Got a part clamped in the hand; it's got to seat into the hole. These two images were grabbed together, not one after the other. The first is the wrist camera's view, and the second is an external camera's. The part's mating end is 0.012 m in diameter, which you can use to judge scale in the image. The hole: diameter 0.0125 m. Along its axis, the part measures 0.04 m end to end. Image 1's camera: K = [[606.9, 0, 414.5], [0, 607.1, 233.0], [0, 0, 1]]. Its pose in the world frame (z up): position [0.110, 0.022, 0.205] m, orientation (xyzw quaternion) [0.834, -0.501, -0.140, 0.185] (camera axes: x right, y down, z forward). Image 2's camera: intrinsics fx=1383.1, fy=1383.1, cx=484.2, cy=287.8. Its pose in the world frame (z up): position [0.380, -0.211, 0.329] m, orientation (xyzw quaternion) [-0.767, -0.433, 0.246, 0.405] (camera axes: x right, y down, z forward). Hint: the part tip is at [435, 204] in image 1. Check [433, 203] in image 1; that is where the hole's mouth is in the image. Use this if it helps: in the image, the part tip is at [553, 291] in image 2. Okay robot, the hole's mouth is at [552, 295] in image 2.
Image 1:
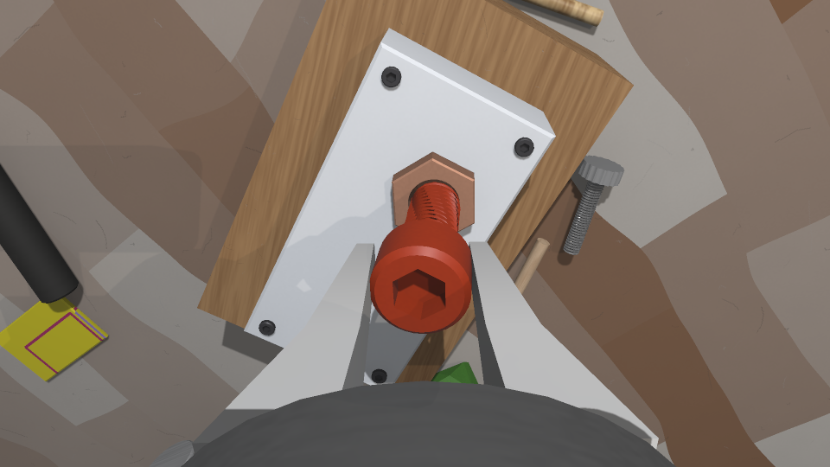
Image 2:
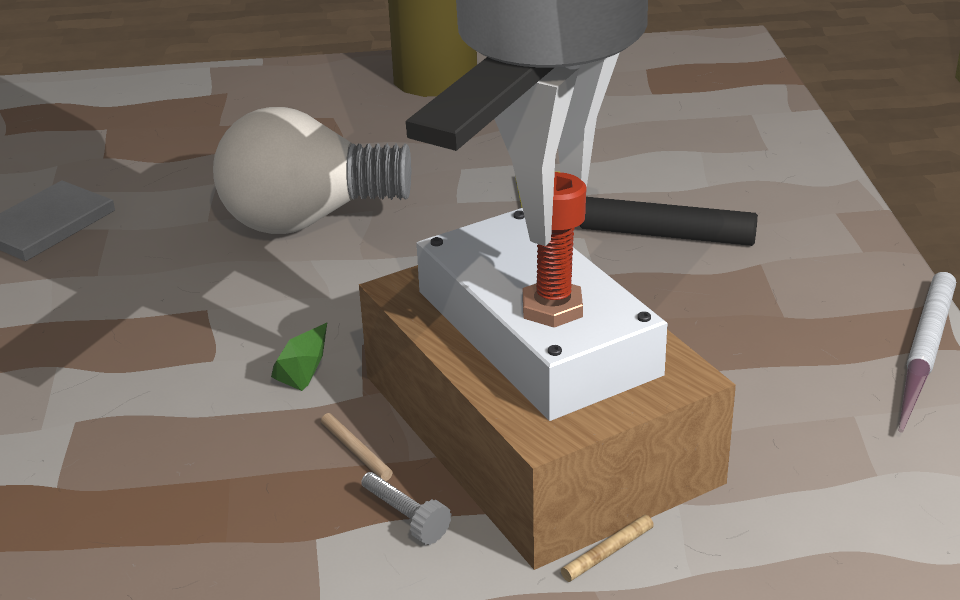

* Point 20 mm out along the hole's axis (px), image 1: [431, 241]
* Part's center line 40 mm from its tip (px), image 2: [557, 183]
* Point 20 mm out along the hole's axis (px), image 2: [552, 244]
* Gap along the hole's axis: 2.2 mm
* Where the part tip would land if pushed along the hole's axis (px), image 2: [553, 297]
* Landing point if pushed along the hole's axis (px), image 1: [435, 200]
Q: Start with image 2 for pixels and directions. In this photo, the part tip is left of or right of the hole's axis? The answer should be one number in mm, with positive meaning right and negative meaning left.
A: 0.4
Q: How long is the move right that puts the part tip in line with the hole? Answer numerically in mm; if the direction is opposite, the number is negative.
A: -0.4
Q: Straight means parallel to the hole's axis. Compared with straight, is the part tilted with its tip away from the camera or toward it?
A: It's tilted with its tip toward the camera.
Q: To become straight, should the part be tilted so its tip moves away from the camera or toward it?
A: It should be tilted so its tip moves away from the camera.
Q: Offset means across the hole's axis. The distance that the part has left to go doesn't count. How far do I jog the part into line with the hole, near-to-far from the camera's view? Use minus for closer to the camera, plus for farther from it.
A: +0.8 mm
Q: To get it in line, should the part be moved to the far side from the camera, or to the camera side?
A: To the far side from the camera, 0.8 mm.
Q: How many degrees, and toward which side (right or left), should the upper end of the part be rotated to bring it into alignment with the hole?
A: 2° to the left
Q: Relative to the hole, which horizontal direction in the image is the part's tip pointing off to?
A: Left
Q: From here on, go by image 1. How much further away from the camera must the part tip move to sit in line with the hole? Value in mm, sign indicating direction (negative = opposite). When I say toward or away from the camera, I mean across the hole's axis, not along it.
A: 0.8
